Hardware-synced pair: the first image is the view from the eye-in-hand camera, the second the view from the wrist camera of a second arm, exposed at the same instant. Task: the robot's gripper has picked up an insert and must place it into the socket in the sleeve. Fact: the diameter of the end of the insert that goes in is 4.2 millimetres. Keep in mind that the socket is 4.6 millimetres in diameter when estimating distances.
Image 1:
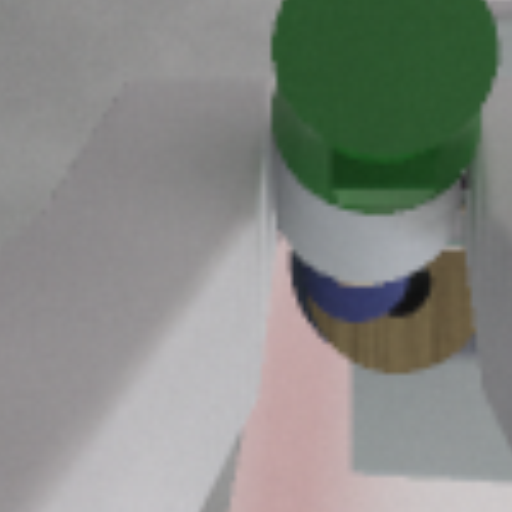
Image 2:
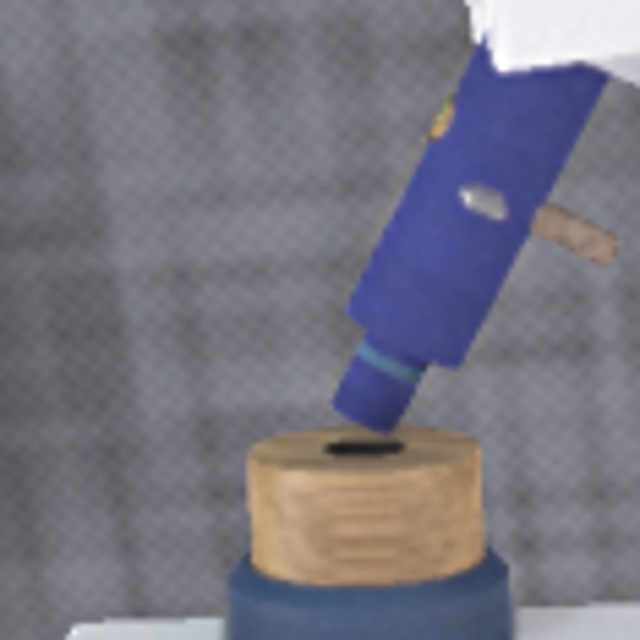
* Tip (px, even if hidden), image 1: (353, 289)
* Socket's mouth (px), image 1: (398, 284)
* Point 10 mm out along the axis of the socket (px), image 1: (401, 317)
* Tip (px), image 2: (361, 418)
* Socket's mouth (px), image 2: (364, 448)
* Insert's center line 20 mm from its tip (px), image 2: (515, 117)
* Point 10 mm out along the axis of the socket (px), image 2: (359, 277)
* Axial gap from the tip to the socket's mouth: 1.1 mm
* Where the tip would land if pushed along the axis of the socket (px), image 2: (362, 436)
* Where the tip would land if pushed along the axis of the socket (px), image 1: (353, 286)

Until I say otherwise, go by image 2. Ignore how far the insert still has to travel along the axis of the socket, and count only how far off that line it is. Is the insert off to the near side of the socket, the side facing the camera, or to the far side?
far

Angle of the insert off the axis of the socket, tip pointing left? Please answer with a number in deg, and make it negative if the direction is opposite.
28

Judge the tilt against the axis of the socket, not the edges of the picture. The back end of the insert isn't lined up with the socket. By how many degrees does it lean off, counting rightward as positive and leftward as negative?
+28°

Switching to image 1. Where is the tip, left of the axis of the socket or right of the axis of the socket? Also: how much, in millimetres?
Left, 3.4 mm

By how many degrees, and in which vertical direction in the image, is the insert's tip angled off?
28° down

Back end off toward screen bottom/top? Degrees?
Toward screen top, 28°
